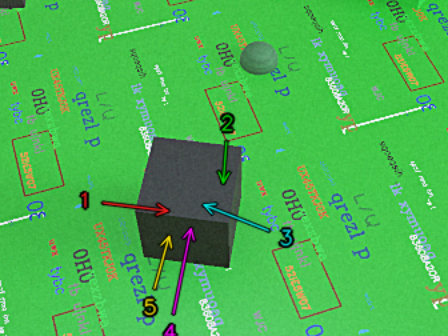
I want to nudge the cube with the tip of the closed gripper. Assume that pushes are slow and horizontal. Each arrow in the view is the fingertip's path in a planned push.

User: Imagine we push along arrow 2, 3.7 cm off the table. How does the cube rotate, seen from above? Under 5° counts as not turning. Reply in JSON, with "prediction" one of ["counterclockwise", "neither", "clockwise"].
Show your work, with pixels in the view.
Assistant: The push goes from (226, 141) to (223, 182).
In the view, it goes mostly down.
The center of mass is at (191, 203). Projected to the push's height, it's at (191, 197).
The push's line passes right of the center of mass.
Pushing down, right of the center of mass, turns it clockwise.
Answer: {"prediction": "clockwise"}
